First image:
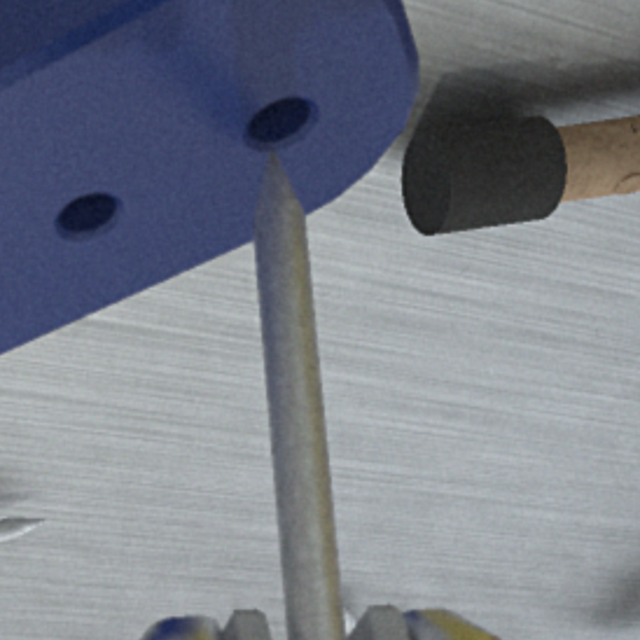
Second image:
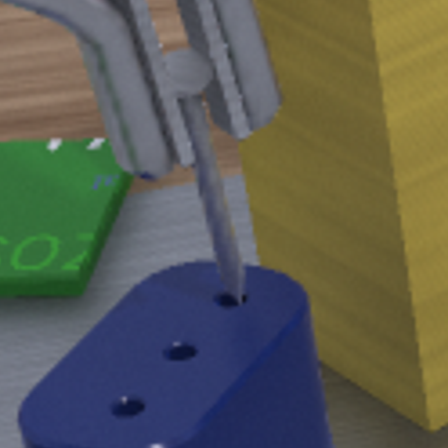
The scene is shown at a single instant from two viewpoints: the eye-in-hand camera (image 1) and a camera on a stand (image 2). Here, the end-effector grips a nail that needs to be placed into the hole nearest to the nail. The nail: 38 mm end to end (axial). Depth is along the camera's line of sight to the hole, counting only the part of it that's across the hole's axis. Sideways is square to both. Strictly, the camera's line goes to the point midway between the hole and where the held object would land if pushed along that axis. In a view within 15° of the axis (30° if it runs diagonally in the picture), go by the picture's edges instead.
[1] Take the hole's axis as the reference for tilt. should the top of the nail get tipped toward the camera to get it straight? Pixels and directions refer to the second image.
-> no

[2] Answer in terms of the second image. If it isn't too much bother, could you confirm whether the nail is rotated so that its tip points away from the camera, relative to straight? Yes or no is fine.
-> Yes

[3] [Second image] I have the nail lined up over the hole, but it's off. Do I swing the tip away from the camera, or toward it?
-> Toward the camera.

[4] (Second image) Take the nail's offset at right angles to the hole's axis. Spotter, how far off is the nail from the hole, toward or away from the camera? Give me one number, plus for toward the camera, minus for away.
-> +1.9 mm

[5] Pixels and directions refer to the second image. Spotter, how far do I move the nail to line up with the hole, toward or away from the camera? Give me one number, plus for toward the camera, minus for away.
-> -1.9 mm

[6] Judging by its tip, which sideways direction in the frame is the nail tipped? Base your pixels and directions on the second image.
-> Right

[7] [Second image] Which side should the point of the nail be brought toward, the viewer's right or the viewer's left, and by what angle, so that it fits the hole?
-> The viewer's left, 3°

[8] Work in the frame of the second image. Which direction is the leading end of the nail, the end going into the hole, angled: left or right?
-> right

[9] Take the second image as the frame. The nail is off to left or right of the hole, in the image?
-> Right

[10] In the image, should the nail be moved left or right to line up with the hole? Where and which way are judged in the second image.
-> Left

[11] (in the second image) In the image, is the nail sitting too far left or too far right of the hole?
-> Right
